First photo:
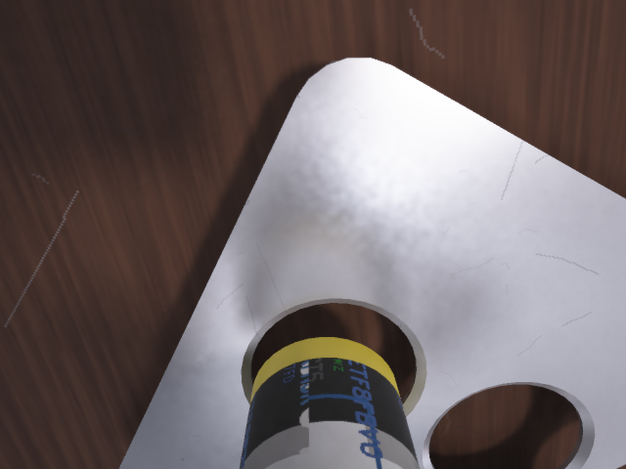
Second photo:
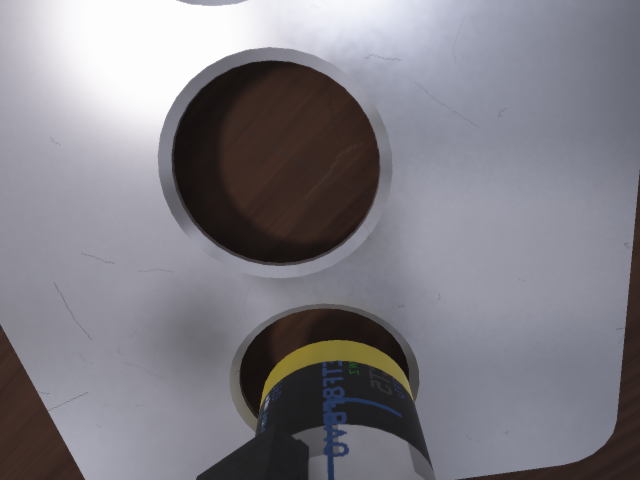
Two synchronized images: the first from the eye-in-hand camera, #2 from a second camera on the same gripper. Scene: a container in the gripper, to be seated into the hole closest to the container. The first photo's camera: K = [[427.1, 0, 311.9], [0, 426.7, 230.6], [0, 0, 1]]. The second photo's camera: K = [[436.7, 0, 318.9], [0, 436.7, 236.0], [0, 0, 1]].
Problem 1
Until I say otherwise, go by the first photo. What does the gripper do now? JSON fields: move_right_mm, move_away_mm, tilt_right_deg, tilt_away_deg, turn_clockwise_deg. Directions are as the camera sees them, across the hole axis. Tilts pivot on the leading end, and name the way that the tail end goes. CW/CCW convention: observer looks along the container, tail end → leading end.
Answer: {"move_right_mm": 2.3, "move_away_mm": -1.4, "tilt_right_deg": 0, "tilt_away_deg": 0, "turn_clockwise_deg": 0}
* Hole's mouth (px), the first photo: (333, 378)
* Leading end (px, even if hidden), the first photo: (324, 390)
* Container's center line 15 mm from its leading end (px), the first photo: (327, 446)
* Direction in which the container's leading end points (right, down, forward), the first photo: [-0.01, -0.38, 0.93]
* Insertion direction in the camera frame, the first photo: [-0.01, -0.38, 0.93]
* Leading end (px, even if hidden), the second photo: (336, 395)
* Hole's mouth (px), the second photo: (324, 385)
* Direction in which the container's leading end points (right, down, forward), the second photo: [0.00, -0.37, 0.93]
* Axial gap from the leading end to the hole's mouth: 2.2 mm
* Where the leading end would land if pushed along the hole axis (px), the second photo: (335, 388)
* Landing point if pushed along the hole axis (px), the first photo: (324, 383)
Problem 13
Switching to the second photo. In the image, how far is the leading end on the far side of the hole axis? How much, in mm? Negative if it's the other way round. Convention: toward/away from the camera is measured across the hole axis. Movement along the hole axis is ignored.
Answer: 1.0
